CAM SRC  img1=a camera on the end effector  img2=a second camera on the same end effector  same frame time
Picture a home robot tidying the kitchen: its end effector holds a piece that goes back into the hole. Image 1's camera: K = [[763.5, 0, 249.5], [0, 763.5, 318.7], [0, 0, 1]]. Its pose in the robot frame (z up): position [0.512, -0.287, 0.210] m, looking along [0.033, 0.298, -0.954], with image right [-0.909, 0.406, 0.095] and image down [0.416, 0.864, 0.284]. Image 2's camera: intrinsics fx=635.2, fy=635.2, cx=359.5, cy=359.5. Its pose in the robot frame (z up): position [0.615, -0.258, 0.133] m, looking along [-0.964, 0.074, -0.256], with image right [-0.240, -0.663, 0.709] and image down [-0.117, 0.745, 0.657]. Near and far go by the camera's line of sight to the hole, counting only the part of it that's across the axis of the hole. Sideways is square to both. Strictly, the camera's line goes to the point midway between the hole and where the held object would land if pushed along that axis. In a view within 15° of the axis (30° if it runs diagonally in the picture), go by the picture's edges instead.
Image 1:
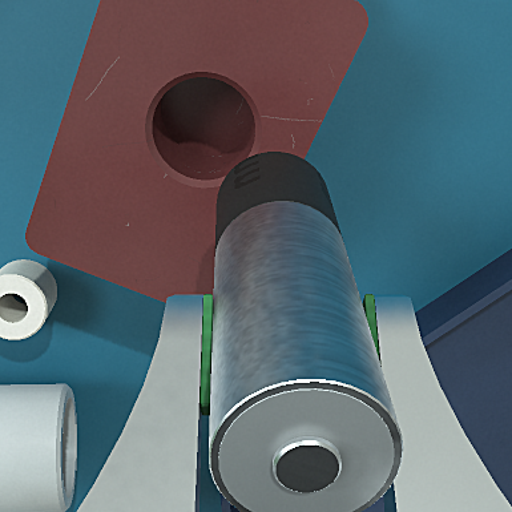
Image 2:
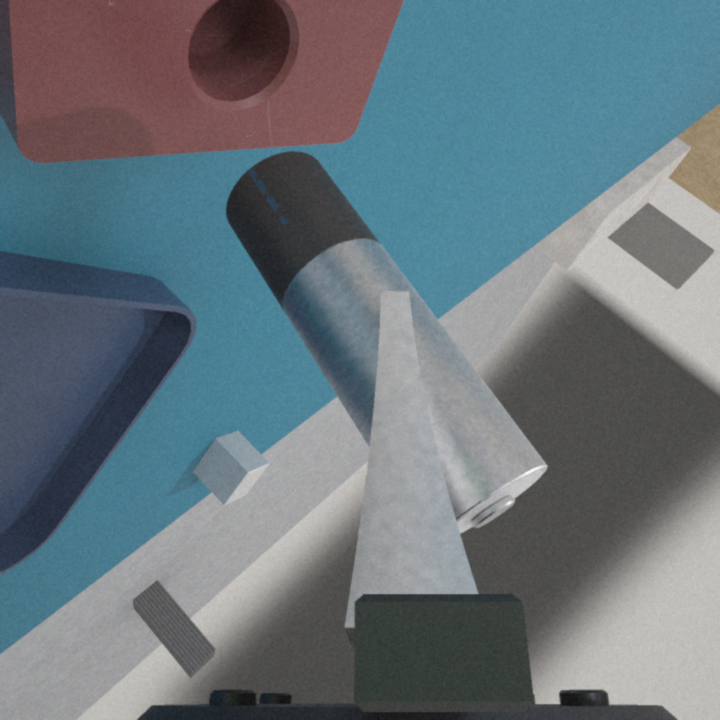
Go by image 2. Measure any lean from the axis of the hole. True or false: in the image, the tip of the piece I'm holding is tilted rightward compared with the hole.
True
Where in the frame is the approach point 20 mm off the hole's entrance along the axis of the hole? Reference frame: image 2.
(297, 114)
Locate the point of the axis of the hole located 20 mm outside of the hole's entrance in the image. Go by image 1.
(197, 161)
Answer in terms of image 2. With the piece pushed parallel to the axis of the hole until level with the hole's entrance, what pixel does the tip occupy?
(223, 127)
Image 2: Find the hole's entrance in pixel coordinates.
(244, 53)
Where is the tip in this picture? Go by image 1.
(273, 205)
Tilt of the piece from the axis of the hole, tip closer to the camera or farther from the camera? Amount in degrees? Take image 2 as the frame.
Closer, 0.5°
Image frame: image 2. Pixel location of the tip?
(275, 195)
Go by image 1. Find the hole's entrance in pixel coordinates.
(203, 132)
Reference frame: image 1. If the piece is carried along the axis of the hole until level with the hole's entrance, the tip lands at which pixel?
(270, 168)
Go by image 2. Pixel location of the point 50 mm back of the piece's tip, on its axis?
(417, 401)
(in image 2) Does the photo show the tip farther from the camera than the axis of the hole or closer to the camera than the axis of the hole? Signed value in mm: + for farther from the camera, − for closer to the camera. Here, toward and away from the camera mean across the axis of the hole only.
+9.9
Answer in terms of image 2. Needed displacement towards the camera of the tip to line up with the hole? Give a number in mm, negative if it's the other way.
+9.9
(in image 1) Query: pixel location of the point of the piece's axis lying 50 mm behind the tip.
(292, 356)
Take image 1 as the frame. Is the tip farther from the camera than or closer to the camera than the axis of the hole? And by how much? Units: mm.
Farther, 6.9 mm
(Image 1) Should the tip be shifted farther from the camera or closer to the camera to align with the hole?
Closer
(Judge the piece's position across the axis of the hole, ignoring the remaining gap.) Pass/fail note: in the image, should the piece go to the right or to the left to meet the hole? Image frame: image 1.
To the left
